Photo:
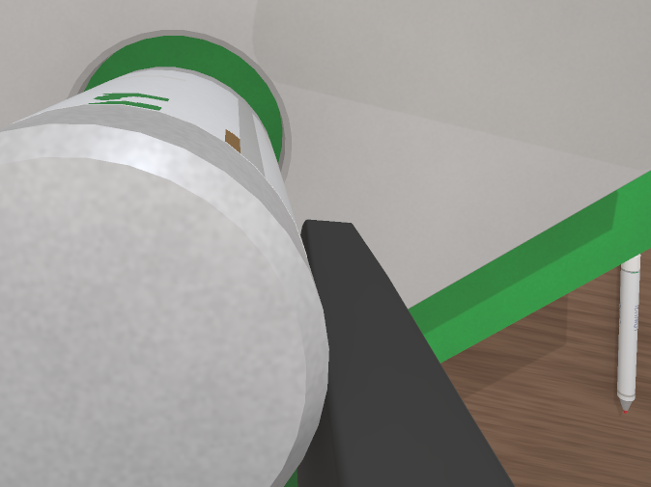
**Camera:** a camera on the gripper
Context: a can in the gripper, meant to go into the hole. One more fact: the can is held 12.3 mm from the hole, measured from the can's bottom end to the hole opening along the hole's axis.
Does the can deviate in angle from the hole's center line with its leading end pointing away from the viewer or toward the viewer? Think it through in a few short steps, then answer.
If it were straight, the can would be seen about 20° from end-on
It's seen about 16° from end-on
Its back end leans 20 - 16 = 4° toward the viewer, so its leading end points away from the viewer
Answer: away
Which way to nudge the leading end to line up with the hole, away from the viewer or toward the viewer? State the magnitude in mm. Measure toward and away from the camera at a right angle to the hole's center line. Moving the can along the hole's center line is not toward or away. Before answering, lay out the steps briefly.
Leading end at (168, 173), hole at (175, 147)
Gap along the axis ≈ 12.3 mm
Pushed straight in, it lands at (175, 153)
Its miss has a component of 5.8 px away from the viewer
Scale that way ≈ 4.73 px/mm
Offset = 5.8 / 4.73 = 1.2 mm
Answer: toward, 1.2 mm
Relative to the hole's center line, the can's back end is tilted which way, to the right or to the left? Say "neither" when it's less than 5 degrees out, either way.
neither
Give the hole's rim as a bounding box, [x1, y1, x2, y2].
[65, 36, 285, 247]
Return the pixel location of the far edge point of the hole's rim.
(142, 242)
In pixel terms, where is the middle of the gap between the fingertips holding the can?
(134, 247)
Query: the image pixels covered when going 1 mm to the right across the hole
5.0
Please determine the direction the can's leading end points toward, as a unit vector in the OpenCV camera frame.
[0.01, -0.19, 0.98]
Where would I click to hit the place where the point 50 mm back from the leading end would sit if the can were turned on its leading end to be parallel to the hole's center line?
(111, 337)
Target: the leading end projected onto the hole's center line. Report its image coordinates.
(168, 166)
